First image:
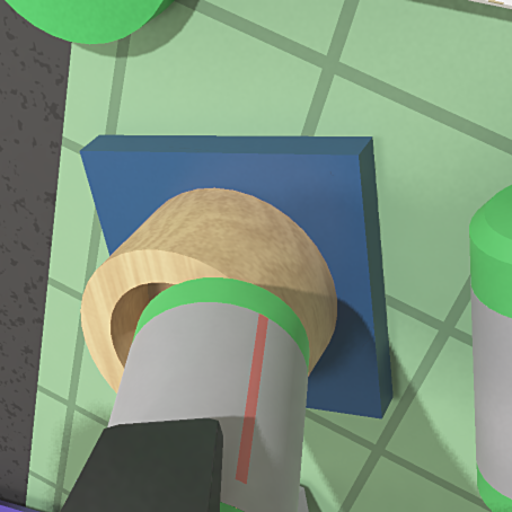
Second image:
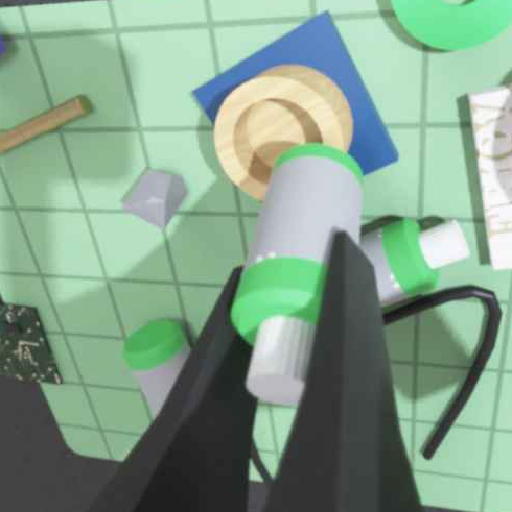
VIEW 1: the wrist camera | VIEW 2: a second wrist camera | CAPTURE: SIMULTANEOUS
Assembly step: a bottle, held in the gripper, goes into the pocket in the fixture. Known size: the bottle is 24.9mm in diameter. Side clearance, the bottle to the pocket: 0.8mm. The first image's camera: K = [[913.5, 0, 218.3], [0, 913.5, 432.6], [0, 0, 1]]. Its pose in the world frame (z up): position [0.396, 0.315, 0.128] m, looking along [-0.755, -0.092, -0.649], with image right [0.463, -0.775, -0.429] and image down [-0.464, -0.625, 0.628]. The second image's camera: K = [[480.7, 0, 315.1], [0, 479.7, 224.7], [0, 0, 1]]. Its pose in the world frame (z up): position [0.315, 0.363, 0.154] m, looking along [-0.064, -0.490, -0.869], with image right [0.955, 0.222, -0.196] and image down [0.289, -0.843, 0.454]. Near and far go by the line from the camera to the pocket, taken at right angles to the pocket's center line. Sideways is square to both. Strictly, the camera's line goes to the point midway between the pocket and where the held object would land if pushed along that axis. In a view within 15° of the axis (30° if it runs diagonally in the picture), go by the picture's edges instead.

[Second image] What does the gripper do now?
Tilt the bottle's tail end 4° left and 18° up in the image, pivoting on its leading end. Move the bottle 13 mm left and 6 mm up in the image. Then push it straight in.
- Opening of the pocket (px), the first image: [182, 354]
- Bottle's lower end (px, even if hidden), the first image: [223, 339]
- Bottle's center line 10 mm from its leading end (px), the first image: [215, 387]
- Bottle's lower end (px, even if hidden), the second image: [318, 176]
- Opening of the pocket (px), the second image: [277, 145]
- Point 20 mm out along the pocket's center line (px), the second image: [256, 170]
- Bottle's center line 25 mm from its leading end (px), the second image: [305, 243]
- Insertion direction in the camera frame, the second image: [0.20, -0.45, 0.87]
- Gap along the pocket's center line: 6 mm
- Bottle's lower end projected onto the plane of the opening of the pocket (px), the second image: [321, 168]
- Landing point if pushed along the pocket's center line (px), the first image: [239, 318]
